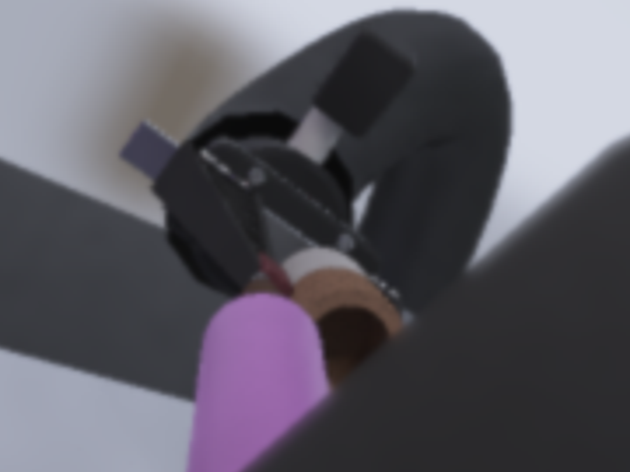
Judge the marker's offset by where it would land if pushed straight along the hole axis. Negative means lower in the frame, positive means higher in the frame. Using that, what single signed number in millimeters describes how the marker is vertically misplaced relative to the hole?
+17 mm

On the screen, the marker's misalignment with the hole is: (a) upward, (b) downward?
(a) upward

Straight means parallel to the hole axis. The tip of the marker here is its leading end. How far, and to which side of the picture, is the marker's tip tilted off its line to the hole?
4° to the right

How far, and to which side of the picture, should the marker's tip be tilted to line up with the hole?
4° to the left

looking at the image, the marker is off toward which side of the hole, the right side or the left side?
the left side

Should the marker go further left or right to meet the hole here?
right

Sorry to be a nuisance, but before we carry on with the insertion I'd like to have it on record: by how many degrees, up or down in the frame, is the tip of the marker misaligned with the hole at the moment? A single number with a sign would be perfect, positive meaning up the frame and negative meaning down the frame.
+6°

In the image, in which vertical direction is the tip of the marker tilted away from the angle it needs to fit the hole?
Up

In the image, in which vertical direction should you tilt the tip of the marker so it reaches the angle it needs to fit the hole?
Down
